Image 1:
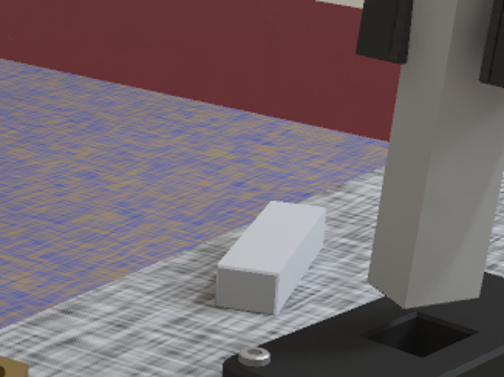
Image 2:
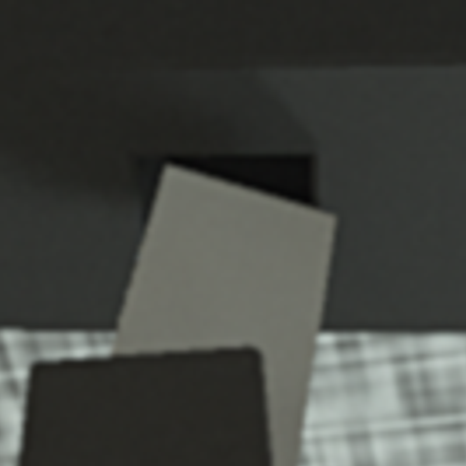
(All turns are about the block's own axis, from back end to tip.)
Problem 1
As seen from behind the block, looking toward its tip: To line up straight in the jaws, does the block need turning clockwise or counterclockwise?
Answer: counterclockwise
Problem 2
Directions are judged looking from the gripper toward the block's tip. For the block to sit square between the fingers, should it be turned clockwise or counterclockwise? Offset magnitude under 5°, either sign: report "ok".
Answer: counterclockwise
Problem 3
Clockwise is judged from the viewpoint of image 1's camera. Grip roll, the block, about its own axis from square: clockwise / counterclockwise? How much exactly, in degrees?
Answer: clockwise, 20°
